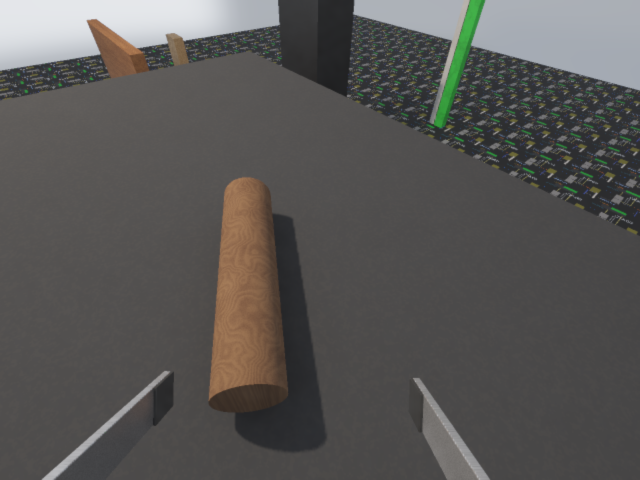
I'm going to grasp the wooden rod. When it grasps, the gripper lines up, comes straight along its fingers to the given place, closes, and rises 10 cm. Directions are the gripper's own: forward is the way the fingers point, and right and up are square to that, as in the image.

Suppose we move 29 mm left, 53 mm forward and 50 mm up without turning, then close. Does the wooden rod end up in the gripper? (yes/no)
no

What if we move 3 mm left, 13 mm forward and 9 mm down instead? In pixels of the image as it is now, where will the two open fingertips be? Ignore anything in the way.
(178, 393) and (393, 399)

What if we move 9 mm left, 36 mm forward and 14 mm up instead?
(188, 329) and (373, 334)

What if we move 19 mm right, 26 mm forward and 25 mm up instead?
(236, 315) and (433, 320)
